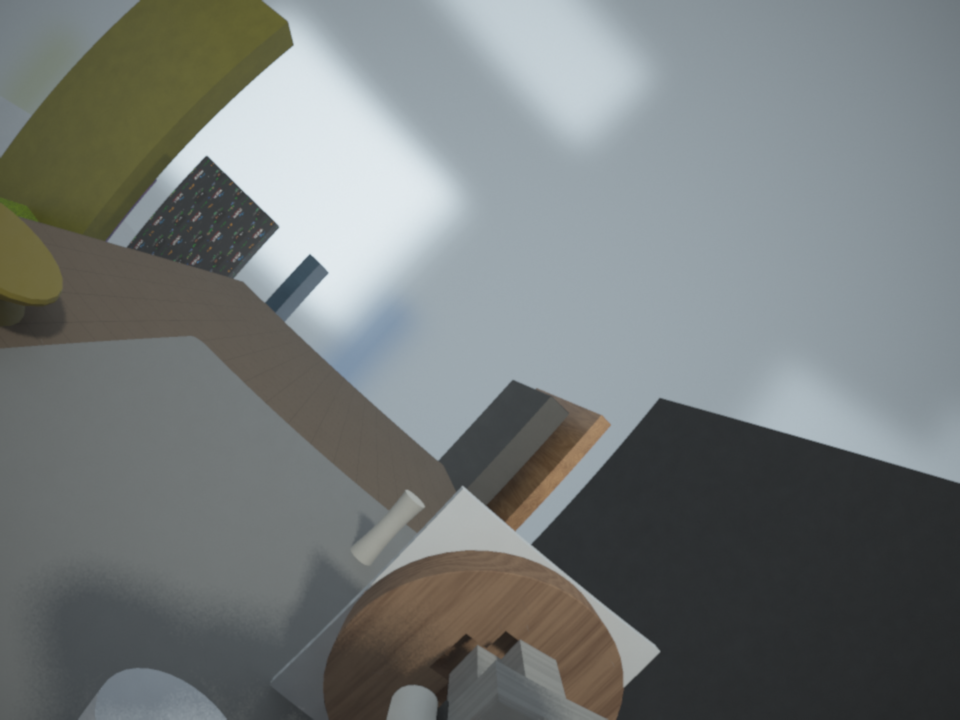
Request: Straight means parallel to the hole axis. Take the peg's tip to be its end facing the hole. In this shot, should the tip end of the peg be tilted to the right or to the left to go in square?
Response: It should be tilted to the left.
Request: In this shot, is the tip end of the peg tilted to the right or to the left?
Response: It's tilted to the right.
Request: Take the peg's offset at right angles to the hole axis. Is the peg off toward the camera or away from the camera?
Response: toward the camera
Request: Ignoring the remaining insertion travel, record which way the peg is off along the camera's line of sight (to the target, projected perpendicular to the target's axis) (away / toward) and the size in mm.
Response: Toward, 4.5 mm
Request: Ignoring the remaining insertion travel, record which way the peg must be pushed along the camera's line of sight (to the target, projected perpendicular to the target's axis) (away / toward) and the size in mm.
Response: Away, 4.5 mm
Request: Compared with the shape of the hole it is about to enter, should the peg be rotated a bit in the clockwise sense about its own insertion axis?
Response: Yes
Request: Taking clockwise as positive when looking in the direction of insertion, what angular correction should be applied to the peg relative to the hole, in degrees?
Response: 6°
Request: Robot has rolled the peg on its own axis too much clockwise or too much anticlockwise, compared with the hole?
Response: anticlockwise
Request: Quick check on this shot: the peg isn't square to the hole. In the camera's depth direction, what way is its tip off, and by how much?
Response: Toward the camera, 3°
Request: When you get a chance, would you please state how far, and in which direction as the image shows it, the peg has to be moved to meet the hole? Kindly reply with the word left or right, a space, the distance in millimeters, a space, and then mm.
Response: left 4.9 mm
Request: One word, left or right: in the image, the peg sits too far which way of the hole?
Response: right
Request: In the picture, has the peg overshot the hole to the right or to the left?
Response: It has overshot to the right.
